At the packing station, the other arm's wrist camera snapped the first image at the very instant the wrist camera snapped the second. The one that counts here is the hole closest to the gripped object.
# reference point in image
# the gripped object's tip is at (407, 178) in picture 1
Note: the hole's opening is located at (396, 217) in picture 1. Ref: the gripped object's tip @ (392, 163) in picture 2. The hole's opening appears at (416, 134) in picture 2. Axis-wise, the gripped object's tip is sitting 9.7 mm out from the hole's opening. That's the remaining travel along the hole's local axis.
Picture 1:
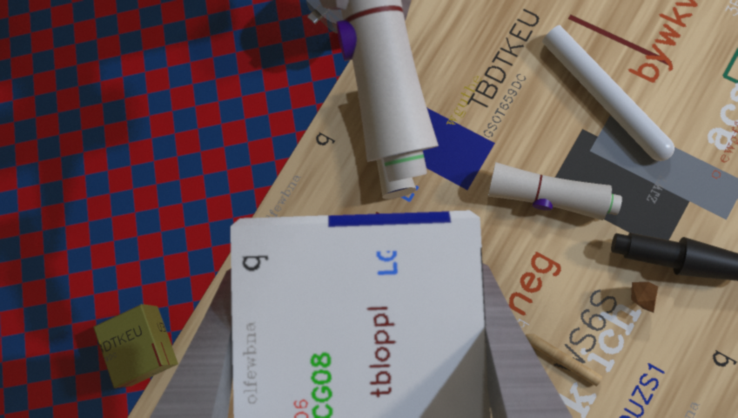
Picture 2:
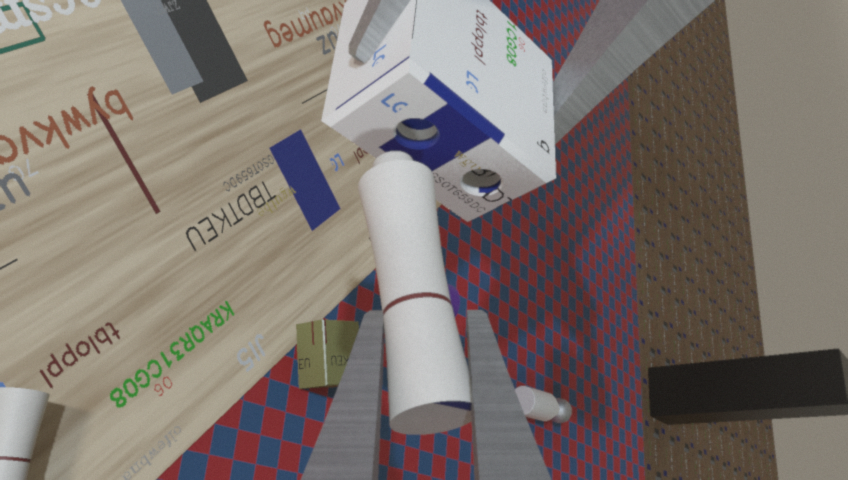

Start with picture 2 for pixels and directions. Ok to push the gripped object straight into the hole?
No. Swing the gripped object's tail end 13 degrees left, pivoting on its leading end. Shift the gripped object 5 mm right. Then guide it straight in.
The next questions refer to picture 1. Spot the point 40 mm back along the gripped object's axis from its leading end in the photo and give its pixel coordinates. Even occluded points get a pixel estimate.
(372, 12)
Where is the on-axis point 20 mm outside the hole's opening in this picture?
(392, 133)
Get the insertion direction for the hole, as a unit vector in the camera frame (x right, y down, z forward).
[0.04, 0.99, -0.10]
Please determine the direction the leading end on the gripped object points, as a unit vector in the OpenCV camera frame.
[0.21, 0.98, 0.04]
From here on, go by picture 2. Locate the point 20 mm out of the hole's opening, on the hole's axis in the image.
(409, 200)
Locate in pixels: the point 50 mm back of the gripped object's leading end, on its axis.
(426, 363)
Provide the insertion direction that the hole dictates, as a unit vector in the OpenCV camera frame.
[0.07, -0.82, 0.56]
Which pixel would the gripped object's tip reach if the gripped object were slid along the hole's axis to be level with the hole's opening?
(396, 132)
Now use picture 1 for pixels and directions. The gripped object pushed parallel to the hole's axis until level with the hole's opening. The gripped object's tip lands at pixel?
(409, 218)
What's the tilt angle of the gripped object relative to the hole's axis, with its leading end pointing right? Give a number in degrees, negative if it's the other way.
10
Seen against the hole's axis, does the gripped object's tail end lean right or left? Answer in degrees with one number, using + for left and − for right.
10
